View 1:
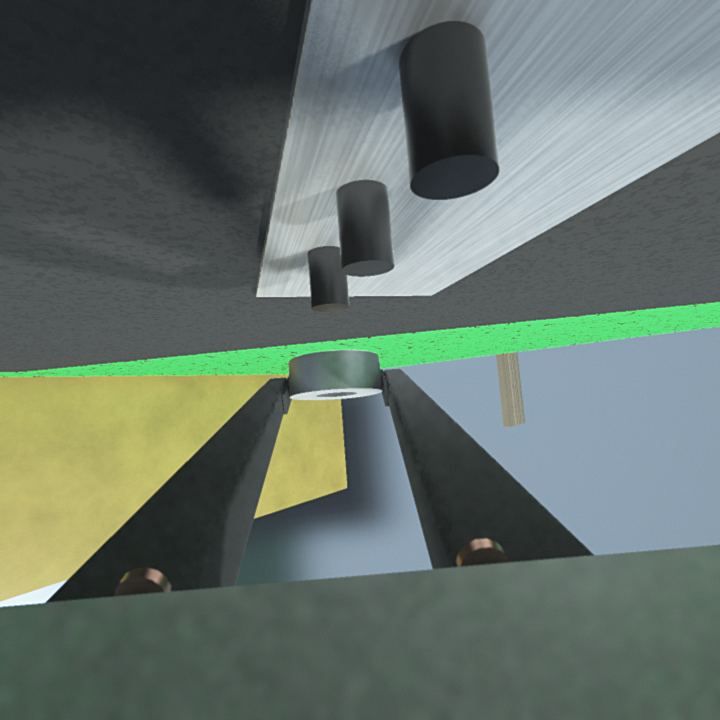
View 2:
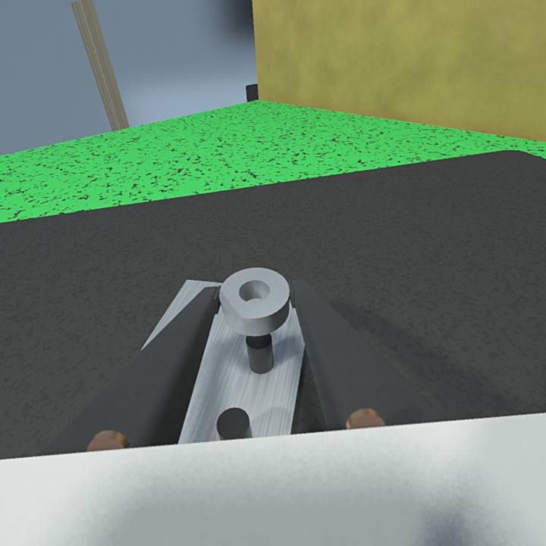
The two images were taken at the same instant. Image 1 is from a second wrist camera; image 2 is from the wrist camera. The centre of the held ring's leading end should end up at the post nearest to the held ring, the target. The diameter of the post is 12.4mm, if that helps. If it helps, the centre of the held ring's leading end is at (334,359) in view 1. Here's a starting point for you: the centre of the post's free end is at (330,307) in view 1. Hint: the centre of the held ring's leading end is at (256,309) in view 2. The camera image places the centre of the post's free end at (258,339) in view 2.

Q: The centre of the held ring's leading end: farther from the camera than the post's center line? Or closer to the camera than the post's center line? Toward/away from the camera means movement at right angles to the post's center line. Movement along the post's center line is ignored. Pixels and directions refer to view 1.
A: farther
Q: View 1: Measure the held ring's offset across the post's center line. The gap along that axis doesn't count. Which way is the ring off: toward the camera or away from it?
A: Away from the camera, 2.9 mm.
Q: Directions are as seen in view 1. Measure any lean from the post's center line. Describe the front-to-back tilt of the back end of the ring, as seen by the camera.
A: Leaning toward the camera
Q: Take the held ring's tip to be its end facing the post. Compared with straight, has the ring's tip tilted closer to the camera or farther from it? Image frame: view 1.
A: Farther from the camera.
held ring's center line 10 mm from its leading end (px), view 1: (336,389)
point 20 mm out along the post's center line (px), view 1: (335,369)
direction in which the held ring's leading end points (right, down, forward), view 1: [-0.08, -0.98, 0.18]
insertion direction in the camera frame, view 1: [-0.08, -0.99, 0.09]
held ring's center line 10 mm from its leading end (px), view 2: (254,293)
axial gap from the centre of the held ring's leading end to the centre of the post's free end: 1.64 cm
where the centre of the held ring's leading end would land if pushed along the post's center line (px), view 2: (259,334)
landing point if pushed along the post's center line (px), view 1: (330,309)
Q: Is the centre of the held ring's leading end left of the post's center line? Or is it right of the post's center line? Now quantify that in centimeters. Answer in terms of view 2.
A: right, 0.03 cm
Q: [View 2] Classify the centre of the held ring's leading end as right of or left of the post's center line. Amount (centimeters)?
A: right, 0.03 cm
